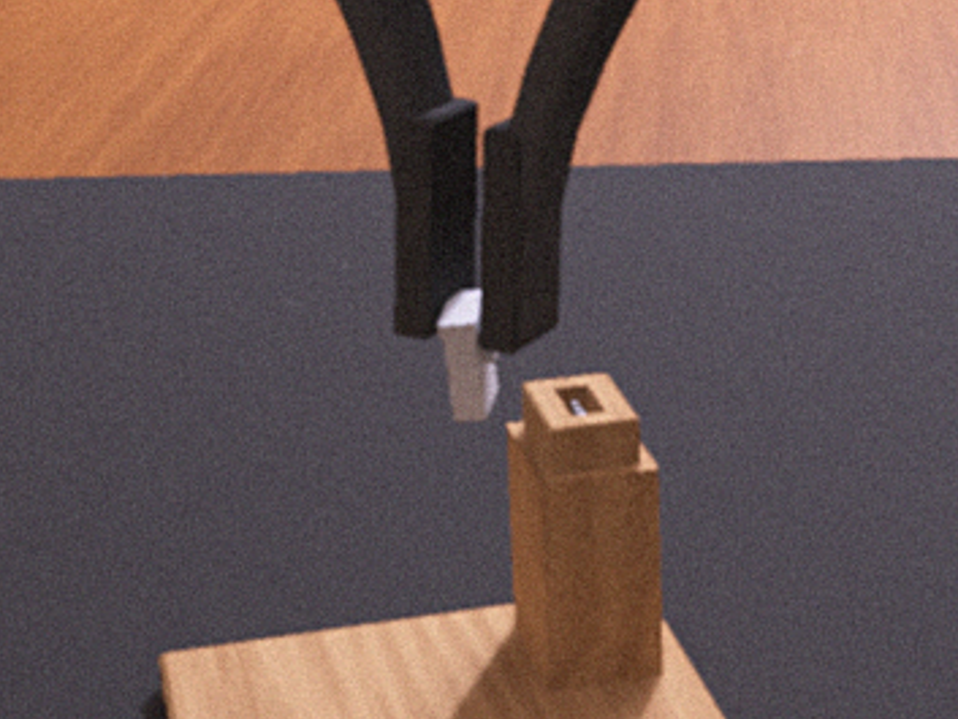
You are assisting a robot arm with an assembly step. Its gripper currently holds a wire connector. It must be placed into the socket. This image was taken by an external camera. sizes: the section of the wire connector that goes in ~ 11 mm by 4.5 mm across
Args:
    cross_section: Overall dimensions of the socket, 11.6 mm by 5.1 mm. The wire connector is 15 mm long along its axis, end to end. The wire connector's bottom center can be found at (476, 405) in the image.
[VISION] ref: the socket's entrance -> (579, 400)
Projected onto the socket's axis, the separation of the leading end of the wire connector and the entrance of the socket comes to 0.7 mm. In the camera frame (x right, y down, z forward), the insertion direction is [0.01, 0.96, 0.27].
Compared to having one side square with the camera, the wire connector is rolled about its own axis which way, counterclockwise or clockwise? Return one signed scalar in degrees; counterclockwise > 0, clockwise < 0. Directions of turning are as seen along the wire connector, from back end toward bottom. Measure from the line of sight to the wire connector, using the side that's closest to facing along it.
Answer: -11

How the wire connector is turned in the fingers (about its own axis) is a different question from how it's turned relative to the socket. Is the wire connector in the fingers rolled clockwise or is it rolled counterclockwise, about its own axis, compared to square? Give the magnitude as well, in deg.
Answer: counterclockwise, 19 degrees

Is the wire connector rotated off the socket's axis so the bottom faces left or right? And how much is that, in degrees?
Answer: right, 5 degrees

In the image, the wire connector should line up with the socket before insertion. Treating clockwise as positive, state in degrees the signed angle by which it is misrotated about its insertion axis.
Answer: +19°

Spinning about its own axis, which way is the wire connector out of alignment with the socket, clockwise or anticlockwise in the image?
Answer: It's out clockwise.

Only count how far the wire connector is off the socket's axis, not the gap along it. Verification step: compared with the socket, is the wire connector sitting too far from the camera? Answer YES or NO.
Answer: NO

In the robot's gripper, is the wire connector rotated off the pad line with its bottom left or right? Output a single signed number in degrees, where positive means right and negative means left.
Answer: 6

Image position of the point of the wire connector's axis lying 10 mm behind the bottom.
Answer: (467, 338)

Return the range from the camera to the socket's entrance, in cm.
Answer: 37.7 cm

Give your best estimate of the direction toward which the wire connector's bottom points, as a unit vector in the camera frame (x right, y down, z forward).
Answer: [0.09, 0.95, 0.30]

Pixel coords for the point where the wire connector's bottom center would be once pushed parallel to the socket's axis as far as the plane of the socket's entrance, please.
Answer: (476, 410)

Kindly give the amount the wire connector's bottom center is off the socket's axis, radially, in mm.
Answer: 14.3 mm
